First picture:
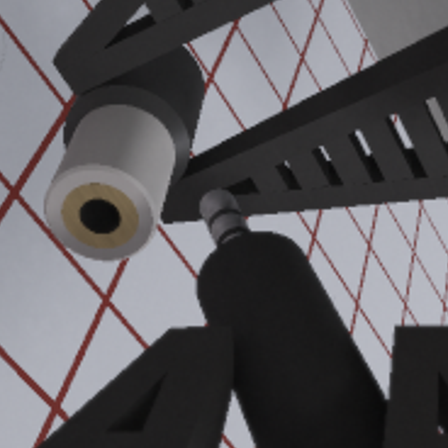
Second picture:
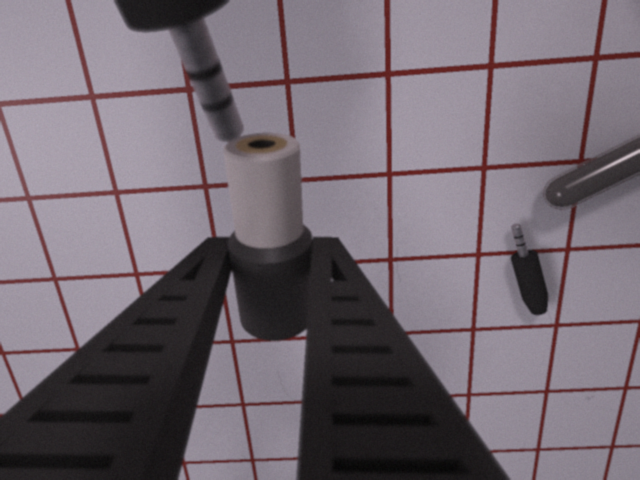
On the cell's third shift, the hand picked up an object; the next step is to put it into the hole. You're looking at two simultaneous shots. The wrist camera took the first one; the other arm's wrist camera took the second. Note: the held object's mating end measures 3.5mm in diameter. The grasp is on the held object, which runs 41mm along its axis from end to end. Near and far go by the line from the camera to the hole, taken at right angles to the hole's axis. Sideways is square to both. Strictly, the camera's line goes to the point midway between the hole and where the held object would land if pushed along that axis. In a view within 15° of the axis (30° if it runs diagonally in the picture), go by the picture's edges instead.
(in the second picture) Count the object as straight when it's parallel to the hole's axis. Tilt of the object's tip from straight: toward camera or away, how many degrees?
Away, 14°
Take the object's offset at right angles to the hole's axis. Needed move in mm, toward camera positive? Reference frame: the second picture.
-13.2 mm
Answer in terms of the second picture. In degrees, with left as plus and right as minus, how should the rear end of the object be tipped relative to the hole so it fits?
-12°
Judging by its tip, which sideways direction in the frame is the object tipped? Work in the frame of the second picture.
Right
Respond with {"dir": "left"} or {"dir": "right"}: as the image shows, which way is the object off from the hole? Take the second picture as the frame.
{"dir": "left"}
